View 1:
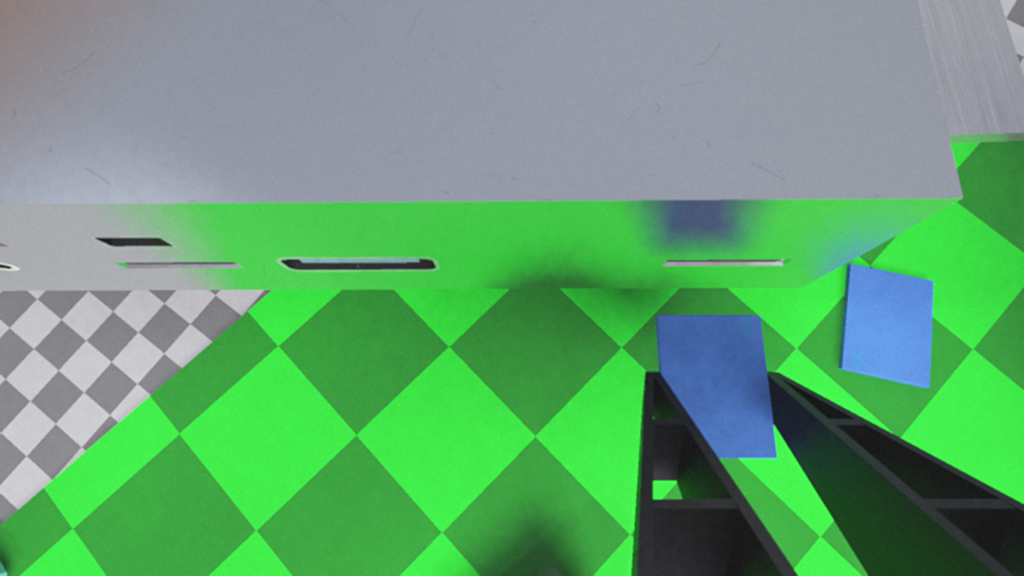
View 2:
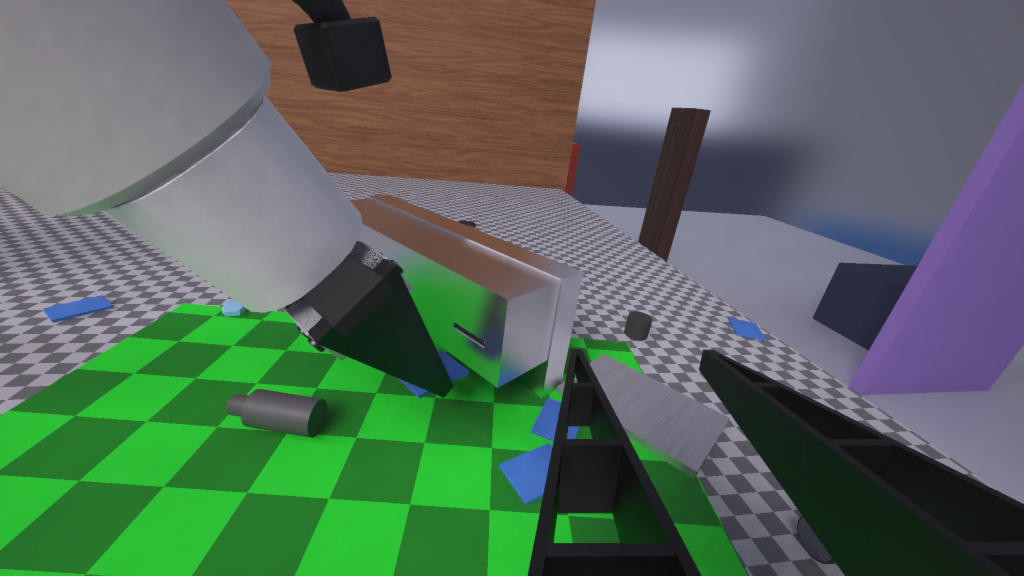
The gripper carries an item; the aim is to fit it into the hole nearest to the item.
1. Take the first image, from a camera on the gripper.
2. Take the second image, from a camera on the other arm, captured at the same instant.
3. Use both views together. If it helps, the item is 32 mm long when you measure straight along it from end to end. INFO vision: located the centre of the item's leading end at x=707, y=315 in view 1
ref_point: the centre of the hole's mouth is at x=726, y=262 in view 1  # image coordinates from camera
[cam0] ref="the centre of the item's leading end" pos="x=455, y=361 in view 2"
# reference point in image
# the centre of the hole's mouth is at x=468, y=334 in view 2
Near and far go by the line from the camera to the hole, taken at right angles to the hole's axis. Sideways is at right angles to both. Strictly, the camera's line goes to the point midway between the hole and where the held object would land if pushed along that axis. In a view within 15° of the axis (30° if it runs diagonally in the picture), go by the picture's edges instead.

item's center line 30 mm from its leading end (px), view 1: x=719, y=448
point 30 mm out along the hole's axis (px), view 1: x=741, y=405
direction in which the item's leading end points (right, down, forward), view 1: [0.00, -0.96, 0.27]
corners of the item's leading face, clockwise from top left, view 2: x=442, y=349, x=469, y=371, x=469, y=374, x=441, y=352
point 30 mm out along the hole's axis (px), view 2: x=423, y=353
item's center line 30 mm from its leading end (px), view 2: x=408, y=382
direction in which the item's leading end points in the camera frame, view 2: [0.70, -0.23, 0.67]
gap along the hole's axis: 8.4 mm
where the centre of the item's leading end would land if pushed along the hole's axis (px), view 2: x=466, y=356
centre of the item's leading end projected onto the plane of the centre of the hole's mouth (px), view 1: x=704, y=281

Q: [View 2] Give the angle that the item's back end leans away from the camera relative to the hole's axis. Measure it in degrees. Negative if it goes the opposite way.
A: 0

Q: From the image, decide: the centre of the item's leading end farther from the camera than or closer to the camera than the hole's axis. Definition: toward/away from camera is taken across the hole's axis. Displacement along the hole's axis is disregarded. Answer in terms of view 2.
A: farther

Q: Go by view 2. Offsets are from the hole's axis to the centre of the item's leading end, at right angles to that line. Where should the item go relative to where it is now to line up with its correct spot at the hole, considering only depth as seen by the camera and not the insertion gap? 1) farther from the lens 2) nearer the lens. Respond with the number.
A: 2

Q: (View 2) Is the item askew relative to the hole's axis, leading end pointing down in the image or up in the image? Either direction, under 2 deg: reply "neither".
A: neither

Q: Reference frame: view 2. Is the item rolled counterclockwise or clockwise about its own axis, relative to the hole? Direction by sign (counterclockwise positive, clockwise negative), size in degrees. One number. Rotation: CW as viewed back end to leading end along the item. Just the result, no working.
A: -2

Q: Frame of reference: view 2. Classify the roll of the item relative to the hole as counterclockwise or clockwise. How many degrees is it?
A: clockwise, 2 deg

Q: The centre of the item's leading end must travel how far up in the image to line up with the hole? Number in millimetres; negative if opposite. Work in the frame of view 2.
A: 10.7

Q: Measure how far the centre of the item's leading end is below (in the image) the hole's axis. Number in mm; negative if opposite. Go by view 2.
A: 10.7
